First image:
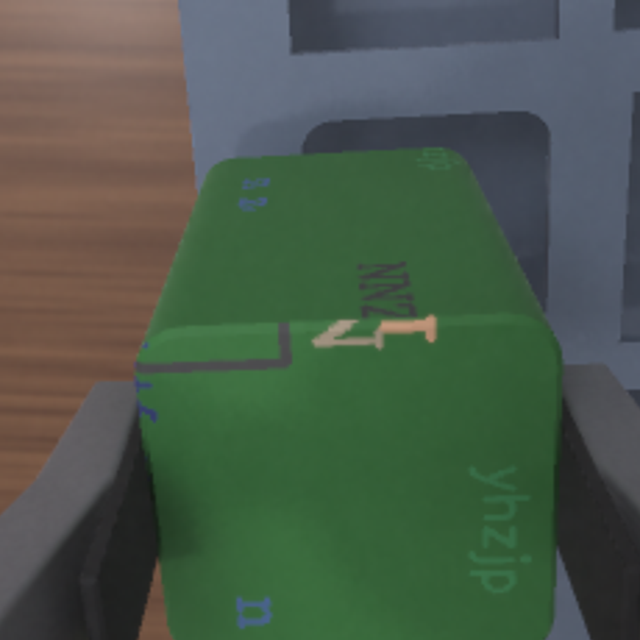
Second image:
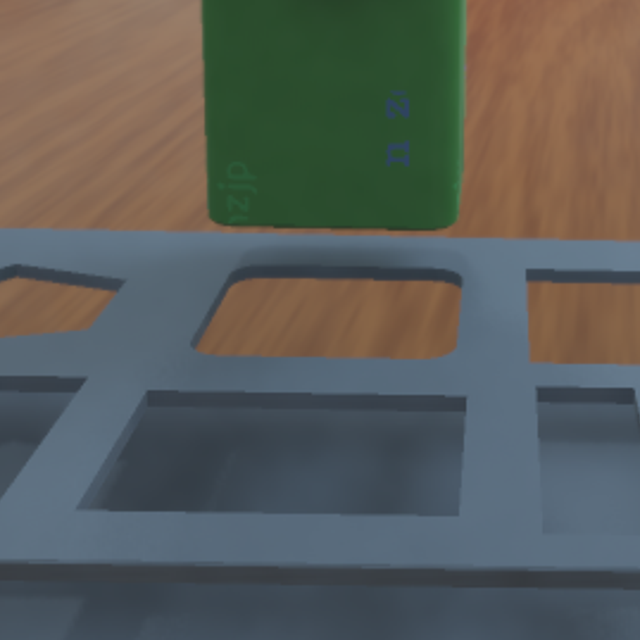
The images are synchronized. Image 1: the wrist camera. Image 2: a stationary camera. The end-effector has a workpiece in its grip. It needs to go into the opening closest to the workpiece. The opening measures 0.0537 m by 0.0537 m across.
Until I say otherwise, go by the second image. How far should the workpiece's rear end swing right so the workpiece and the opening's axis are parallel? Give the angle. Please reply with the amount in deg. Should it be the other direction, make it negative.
0
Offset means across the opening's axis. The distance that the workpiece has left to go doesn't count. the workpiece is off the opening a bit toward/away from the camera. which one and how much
away, 20 mm
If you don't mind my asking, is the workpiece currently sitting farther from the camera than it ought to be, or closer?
farther
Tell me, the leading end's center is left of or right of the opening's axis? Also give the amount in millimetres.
right, 2 mm
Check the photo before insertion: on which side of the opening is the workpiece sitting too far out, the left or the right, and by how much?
The right, 2 mm
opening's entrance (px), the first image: (427, 232)
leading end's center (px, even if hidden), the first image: (340, 275)
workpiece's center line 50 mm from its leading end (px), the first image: (348, 416)
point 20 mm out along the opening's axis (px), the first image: (438, 269)
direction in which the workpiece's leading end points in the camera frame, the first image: [0.04, -0.31, 0.95]
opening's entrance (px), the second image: (336, 307)
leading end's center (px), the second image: (344, 194)
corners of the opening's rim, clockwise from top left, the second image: (235, 264), (463, 268), (455, 359), (182, 354)
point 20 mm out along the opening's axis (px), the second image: (335, 219)
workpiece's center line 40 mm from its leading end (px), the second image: (343, 19)
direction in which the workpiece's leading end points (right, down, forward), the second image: [-0.03, 0.97, 0.25]
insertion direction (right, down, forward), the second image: [-0.03, 0.97, 0.25]
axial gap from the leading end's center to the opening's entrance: 20 mm
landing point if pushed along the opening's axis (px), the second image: (344, 276)
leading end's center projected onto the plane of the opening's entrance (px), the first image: (338, 238)
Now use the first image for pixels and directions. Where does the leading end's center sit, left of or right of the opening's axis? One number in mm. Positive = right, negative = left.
-20
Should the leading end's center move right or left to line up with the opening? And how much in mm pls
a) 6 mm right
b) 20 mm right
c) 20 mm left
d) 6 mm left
b
